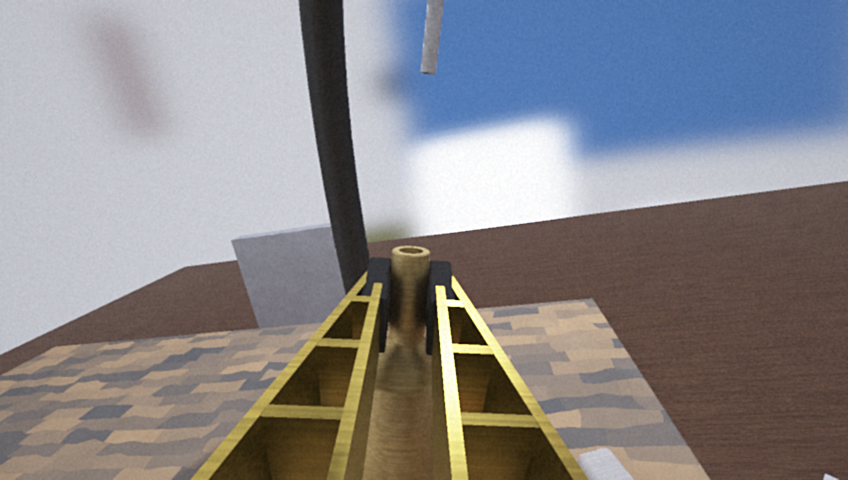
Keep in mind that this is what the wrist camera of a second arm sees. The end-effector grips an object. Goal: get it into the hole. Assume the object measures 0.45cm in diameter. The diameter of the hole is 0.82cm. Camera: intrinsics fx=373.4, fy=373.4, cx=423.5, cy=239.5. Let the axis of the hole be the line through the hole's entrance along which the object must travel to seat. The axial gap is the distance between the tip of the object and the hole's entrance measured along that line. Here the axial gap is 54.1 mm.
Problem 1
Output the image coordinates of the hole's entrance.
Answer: (411, 250)
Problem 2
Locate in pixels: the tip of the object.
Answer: (428, 73)
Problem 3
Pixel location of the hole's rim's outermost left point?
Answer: (398, 249)
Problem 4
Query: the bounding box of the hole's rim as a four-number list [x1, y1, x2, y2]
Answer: [398, 247, 423, 253]
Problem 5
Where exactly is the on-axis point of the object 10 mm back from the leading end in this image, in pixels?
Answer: (432, 34)
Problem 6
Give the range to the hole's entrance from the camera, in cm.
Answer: 12.4 cm
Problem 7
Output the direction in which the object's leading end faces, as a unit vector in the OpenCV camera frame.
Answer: [-0.11, 0.95, 0.28]
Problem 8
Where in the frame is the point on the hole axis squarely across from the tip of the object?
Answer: (421, 75)
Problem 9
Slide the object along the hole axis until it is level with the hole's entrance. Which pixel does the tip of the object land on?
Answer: (417, 254)
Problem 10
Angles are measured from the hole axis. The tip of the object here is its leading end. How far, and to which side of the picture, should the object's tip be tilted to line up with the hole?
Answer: 3° to the right
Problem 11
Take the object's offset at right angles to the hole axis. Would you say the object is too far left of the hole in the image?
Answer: No
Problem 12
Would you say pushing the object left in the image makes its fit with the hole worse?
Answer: No
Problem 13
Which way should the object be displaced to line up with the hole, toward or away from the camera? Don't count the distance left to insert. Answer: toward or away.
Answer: away
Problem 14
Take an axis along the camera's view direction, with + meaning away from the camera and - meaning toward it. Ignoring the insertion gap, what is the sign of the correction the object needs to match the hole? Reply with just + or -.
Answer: +
